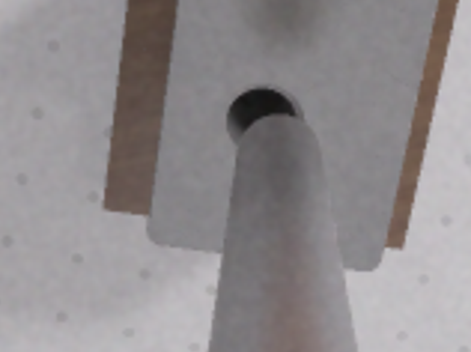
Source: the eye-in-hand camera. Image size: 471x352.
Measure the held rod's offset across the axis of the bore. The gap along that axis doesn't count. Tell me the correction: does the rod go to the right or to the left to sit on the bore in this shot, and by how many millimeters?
To the left, 3 millimeters
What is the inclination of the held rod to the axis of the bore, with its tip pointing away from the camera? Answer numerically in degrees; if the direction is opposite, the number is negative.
2.7
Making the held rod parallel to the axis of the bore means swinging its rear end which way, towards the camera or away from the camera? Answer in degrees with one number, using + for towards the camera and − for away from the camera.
-2.7
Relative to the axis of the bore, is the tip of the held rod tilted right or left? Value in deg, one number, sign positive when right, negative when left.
0.3
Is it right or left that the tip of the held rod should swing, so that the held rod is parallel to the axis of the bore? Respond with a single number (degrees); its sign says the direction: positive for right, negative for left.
-0.3
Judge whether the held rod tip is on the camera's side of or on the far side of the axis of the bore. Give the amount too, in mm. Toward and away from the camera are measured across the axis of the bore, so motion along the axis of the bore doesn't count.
5 mm to the camera's side
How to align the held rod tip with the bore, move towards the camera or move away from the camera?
Away
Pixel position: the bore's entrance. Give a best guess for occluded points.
(261, 124)
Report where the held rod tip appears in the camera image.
(279, 154)
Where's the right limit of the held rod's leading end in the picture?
(320, 154)
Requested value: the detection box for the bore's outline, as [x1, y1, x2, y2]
[225, 90, 297, 158]
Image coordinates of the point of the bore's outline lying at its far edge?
(261, 158)
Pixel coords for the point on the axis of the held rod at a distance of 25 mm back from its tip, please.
(280, 213)
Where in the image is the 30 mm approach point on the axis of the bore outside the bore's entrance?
(259, 183)
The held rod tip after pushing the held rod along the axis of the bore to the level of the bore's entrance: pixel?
(277, 103)
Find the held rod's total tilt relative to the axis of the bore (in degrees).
2.7
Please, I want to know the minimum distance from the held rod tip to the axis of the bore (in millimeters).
6
